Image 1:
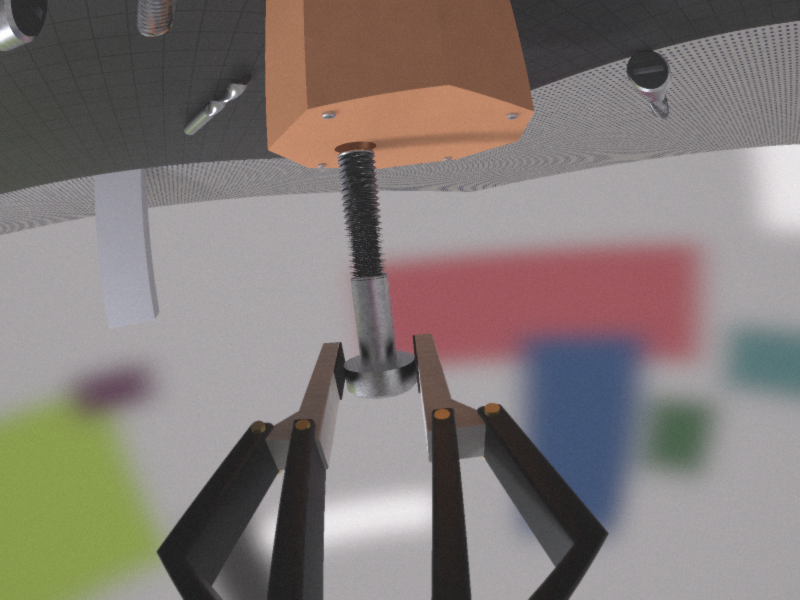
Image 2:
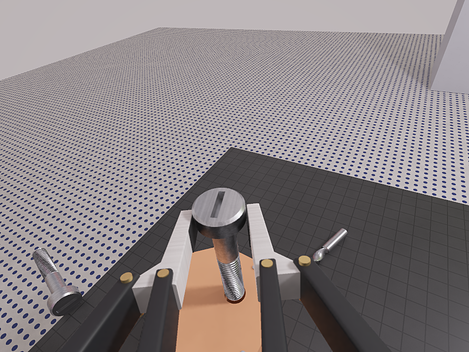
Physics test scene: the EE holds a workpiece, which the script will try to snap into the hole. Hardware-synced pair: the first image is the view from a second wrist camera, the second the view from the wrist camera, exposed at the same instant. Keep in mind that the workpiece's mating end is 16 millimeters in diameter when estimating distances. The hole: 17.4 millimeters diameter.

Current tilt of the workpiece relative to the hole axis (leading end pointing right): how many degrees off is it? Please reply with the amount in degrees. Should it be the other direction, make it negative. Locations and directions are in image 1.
0

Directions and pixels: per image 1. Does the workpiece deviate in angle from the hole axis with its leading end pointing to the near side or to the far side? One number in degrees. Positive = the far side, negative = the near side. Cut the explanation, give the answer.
0
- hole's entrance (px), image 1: (355, 147)
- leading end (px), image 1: (355, 153)
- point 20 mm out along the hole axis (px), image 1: (359, 194)
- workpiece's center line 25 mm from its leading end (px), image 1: (361, 212)
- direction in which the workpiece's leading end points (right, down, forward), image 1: [-0.11, -0.98, -0.14]
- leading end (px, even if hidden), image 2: (234, 291)
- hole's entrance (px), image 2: (234, 293)
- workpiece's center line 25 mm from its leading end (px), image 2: (231, 274)
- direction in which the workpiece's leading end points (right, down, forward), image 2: [0.09, 0.76, 0.64]
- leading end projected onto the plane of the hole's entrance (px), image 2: (235, 293)
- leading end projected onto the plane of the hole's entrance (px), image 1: (355, 147)

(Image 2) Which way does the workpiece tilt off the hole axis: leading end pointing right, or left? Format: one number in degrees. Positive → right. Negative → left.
0

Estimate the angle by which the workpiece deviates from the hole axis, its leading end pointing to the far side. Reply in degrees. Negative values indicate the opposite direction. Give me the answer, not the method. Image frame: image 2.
0
